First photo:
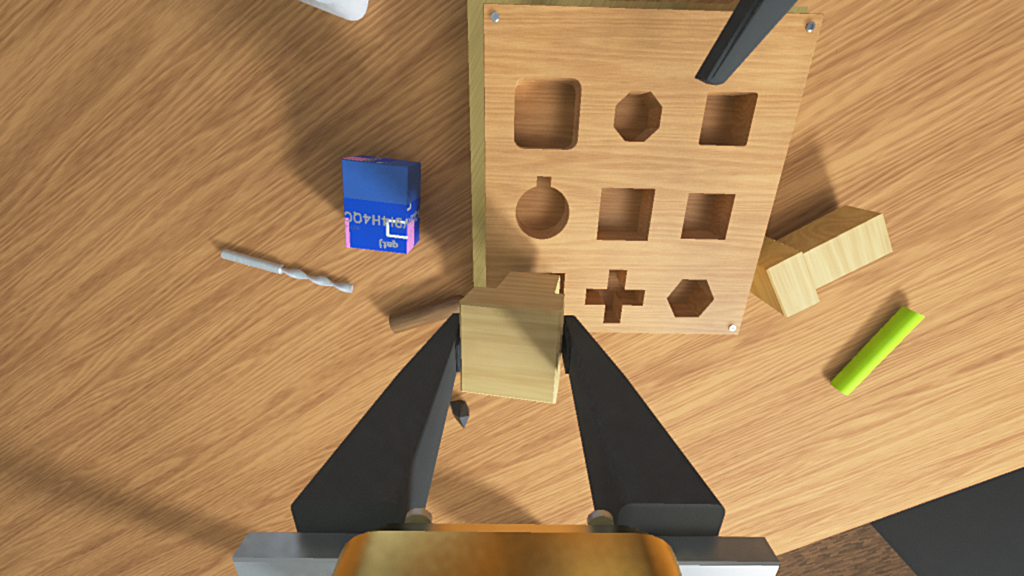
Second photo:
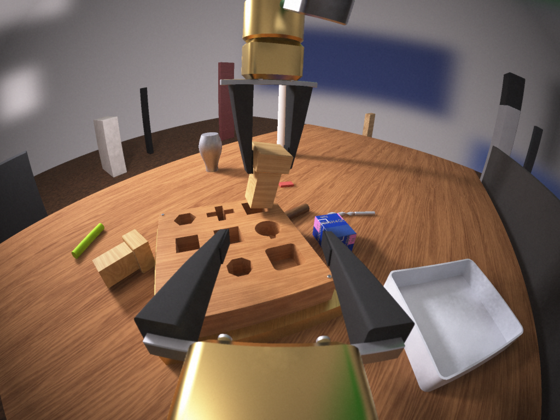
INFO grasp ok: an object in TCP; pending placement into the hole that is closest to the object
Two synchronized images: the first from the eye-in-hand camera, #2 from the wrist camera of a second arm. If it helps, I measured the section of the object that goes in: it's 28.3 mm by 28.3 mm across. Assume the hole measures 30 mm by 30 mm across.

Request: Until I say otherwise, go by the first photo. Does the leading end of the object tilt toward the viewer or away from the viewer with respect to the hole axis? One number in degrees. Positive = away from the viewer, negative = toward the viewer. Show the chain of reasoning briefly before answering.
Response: Leading end at [534, 296]
50 mm back along its center line: [518, 330]
If it were straight, that would be at [538, 341]
The difference has a component of 11.9 px toward the viewer
At about 1.94 px/mm, that's 11.9 / 1.94 = 6.1 mm
Its tail end leans asin(6.1 / 50) = 7° that way, so its leading end points away from the viewer
Answer: +7
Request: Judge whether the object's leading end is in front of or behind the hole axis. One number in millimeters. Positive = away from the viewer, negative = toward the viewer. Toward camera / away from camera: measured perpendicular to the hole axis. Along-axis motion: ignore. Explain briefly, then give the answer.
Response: The first photo: leading end at [534, 296], hole at [538, 295]
The second photo: leading end at [258, 202], hole at [255, 207]
Let g be the gap along the axis, d the offset away from the first photo's camera, and s the offset to the right in the first photo
s ≈ -2.8 mm
In the first photo it looks 0.2 mm out along the axis: 0.41 g + 0.91 d + 0.01 s = 0.2
In the second photo it looks 6.4 mm out along the axis: 0.86 g + 0.46 d - 0.21 s = 6.4
Solving: g = 8.7 mm, d = -3.7 mm
Answer: -3.7
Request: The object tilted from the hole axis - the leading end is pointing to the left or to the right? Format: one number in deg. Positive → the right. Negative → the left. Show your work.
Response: Leading end at [534, 296]
50 mm back along its center line: [518, 330]
If it were straight, that would be at [538, 341]
The difference has a component of 18.5 px to the left
At about 2.21 px/mm, that's 18.5 / 2.21 = 8.4 mm
Its tail end leans asin(8.4 / 50) = 10° that way, so its leading end points to the right
Answer: +10
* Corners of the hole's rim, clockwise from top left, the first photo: [514, 271], [565, 273], [562, 318], [513, 317]
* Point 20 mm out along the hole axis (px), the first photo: [540, 310]
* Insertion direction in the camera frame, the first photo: [-0.01, -0.37, 0.93]
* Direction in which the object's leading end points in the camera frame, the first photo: [0.17, -0.27, 0.95]
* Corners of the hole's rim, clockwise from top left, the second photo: [241, 203], [262, 200], [269, 210], [247, 214]
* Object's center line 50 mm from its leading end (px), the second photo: [266, 166]
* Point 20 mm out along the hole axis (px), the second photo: [254, 193]
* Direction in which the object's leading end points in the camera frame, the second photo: [-0.25, 0.82, 0.52]
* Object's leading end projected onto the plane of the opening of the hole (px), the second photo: [258, 207]
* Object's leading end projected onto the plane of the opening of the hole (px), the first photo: [533, 291]
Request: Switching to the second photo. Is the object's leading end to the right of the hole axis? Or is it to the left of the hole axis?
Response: Right
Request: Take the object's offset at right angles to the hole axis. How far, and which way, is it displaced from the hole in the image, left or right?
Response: 4.0 mm right
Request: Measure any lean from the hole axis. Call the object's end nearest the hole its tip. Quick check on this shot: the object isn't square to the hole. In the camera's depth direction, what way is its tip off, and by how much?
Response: Away from the camera, 2°
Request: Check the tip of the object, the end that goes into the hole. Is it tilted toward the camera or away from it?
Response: Away from it
